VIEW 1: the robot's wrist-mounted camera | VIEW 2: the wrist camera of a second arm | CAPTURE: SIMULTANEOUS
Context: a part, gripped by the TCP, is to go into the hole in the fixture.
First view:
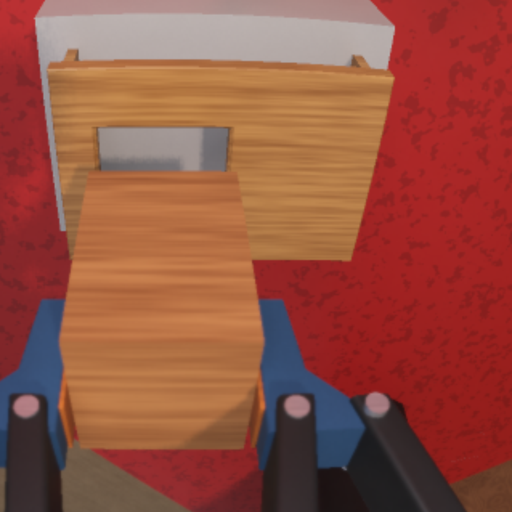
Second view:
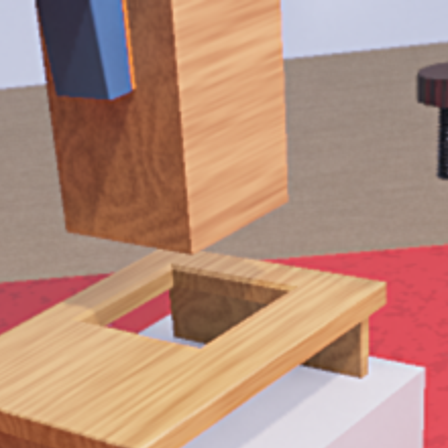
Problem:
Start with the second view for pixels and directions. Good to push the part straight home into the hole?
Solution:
Yes. It's lined up and straight, so guide it straight in.
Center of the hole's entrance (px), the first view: (163,184)
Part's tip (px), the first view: (162,229)
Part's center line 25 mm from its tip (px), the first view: (162,298)
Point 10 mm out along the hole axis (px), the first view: (162,205)
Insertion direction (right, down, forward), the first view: [0.00, -0.70, 0.72]
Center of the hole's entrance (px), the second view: (184,303)
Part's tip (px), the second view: (177,216)
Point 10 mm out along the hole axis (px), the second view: (180,261)
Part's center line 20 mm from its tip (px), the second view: (169,125)
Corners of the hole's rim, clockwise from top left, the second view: (77,318), (171,265), (292,287), (199,346)
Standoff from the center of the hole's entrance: 0.020 m
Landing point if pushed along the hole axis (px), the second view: (184,303)
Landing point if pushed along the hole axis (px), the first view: (163,184)
